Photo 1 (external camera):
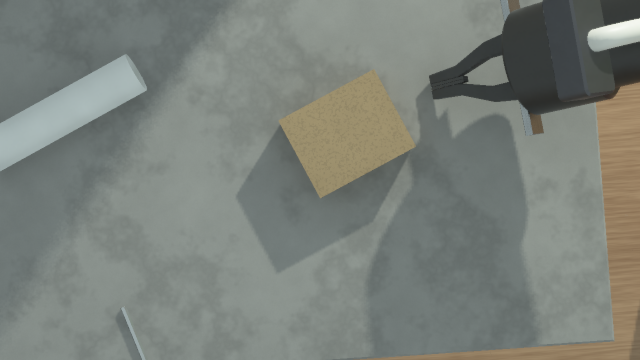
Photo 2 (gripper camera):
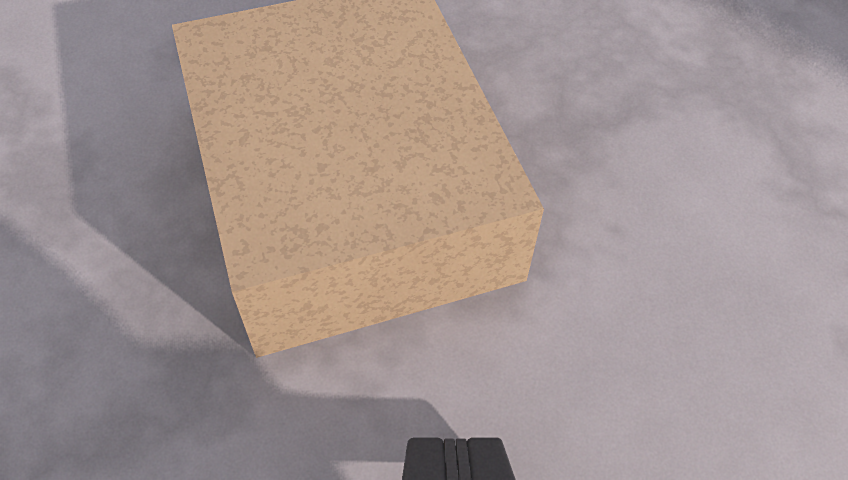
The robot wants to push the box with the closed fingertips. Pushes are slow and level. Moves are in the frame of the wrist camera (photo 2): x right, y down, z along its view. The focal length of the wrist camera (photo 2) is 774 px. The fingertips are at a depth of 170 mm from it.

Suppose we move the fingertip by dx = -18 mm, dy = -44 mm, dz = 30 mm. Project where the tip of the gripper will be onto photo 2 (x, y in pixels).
(382, 254)

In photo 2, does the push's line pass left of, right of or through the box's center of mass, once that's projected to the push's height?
Through it

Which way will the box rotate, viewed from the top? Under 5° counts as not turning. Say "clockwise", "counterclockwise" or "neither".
neither
